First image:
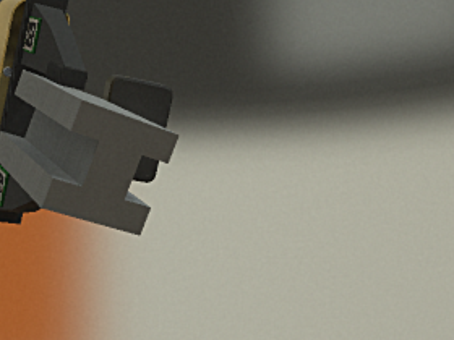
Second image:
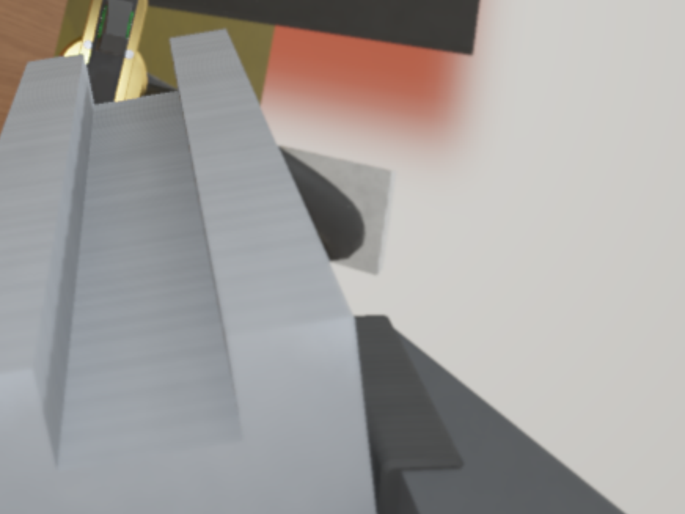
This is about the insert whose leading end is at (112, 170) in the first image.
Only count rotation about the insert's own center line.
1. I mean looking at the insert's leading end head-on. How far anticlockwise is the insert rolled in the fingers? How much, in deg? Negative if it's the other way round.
-9
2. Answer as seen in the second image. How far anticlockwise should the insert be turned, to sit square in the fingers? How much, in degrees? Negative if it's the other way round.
-9
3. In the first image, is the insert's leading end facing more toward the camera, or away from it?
Toward
